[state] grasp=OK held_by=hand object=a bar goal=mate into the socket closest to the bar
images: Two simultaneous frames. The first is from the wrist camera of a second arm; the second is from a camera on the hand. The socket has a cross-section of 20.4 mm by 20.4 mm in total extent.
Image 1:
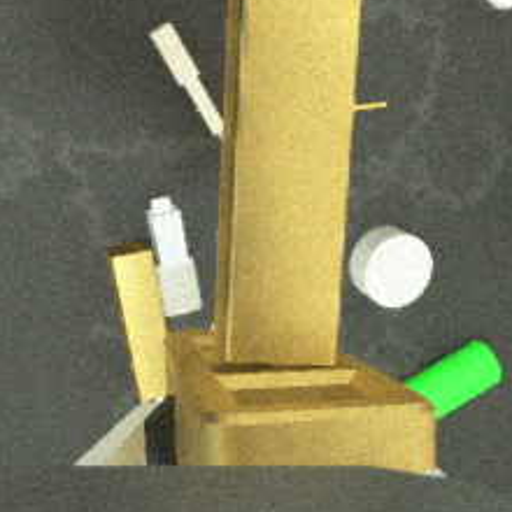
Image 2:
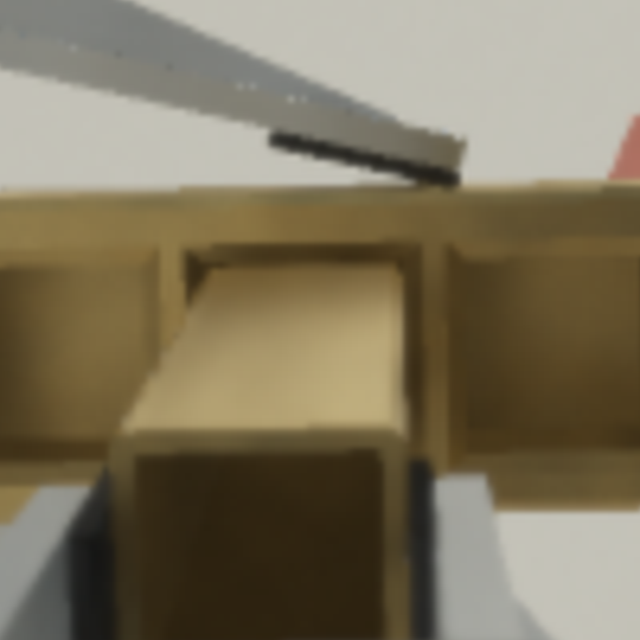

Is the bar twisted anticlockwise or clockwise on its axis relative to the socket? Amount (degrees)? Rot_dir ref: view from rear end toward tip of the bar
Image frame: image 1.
0°
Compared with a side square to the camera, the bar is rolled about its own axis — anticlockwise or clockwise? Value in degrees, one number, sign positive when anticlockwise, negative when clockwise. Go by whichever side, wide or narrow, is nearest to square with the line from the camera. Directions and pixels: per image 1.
11
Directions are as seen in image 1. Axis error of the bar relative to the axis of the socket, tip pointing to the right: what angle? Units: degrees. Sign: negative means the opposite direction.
-4
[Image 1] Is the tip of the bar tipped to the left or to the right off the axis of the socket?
Left
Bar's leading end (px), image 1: (271, 354)
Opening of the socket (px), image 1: (272, 359)
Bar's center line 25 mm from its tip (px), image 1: (279, 217)
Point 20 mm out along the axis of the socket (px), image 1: (270, 250)
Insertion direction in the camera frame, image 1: [0.01, 0.98, 0.17]
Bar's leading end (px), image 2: (306, 362)
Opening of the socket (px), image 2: (305, 362)
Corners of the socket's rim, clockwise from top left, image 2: (203, 264), (402, 260), (406, 457), (209, 462)
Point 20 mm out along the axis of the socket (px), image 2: (300, 385)
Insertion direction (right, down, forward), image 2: [-0.03, -0.15, 0.99]
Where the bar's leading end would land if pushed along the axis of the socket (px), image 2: (306, 361)
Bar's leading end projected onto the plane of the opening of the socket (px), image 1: (271, 359)
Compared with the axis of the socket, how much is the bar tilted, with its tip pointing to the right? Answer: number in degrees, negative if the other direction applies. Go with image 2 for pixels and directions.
1
